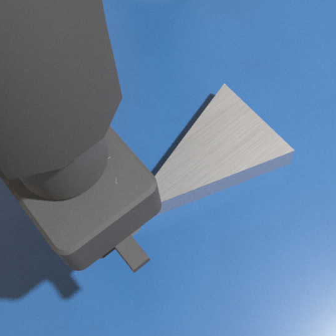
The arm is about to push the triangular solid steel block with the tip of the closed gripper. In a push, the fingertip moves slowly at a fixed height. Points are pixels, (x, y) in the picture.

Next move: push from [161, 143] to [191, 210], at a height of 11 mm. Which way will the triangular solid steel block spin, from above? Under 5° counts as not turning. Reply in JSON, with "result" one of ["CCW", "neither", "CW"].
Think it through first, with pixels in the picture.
In the picture, it goes mostly down.
The center of mass is at [216, 153].
The push's line passes left of the center of mass.
Pushing down, left of the center of mass, turns it counterclockwise.
Answer: {"result": "CCW"}
